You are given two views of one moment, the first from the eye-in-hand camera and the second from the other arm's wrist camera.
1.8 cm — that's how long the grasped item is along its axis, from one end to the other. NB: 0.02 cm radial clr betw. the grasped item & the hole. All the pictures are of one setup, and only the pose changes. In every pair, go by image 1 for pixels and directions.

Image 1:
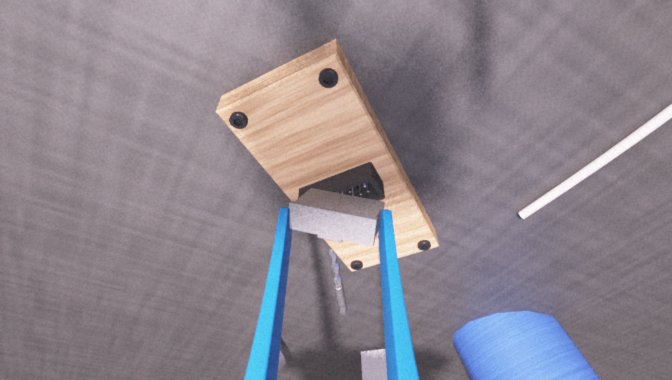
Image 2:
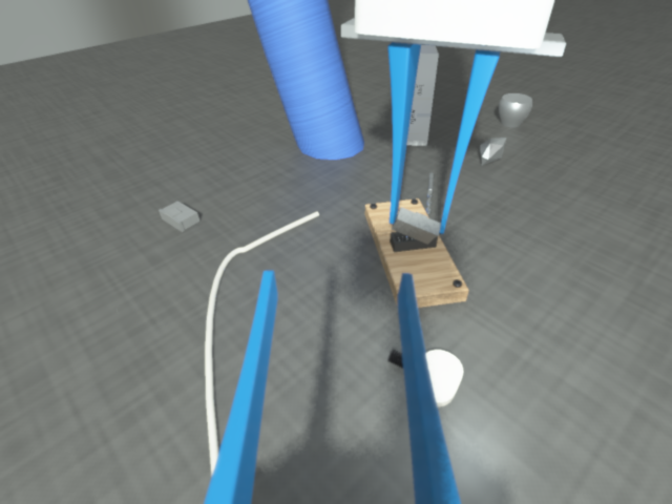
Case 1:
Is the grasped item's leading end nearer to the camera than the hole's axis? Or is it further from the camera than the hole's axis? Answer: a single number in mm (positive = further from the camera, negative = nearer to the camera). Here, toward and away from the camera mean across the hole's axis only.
-4

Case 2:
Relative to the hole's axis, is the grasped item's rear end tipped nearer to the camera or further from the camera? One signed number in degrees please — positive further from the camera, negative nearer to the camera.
-27
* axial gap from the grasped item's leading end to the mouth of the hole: 6 mm

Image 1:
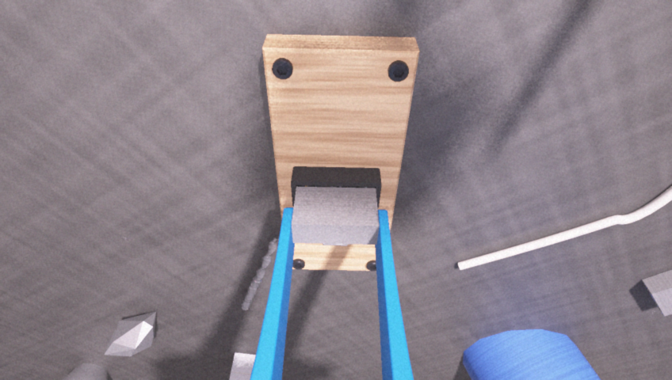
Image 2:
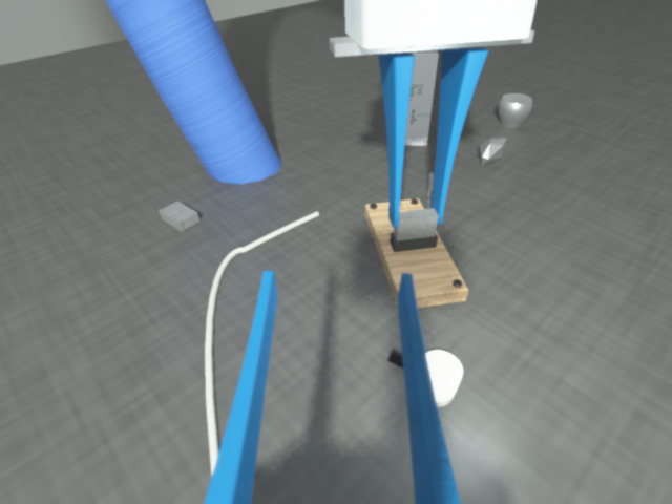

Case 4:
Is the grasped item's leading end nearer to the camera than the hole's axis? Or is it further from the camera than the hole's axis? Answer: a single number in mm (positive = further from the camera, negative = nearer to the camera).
0

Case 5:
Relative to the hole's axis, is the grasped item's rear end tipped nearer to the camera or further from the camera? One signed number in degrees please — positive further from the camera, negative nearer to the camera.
0
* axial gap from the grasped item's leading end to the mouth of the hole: 0 mm

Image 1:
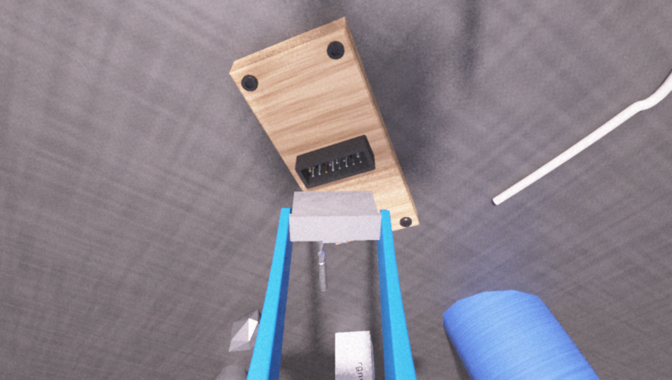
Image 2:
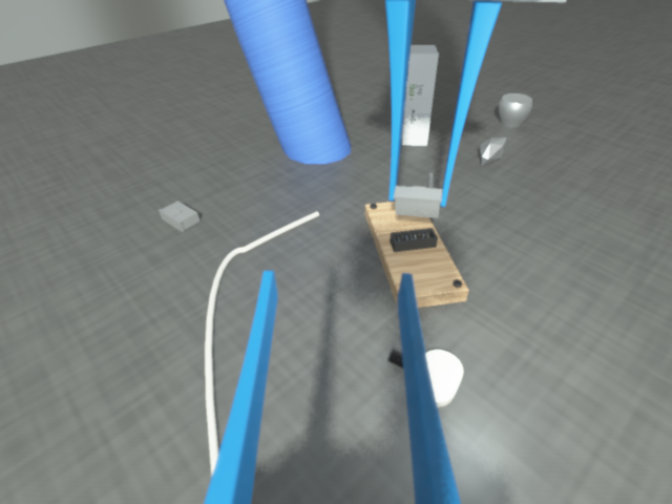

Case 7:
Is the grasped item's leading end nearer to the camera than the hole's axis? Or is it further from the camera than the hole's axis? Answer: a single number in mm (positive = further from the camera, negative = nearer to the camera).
-5

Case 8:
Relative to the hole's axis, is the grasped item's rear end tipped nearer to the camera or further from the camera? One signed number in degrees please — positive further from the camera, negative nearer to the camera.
-16
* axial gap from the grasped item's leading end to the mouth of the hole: 24 mm

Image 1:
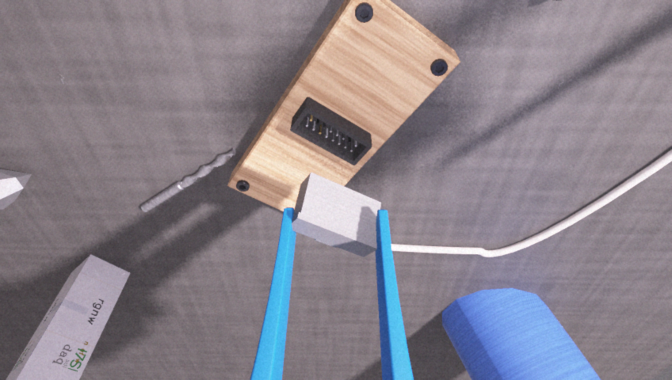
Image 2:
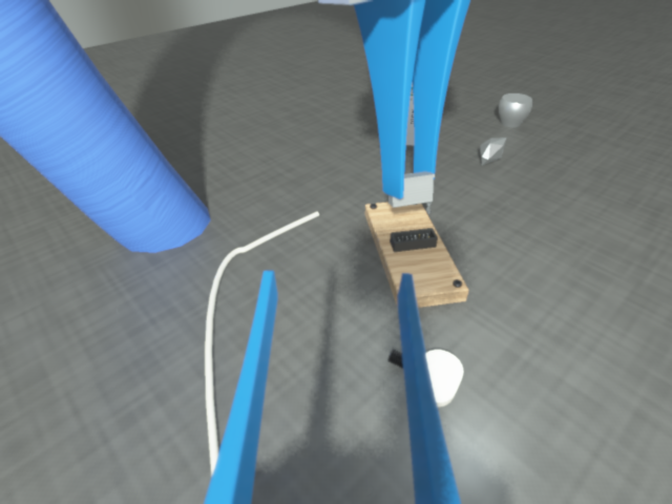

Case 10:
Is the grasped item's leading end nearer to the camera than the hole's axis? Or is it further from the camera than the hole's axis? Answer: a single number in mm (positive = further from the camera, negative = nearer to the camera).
3

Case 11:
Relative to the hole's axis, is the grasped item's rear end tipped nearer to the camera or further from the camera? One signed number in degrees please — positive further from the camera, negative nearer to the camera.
14
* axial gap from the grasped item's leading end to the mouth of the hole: 28 mm
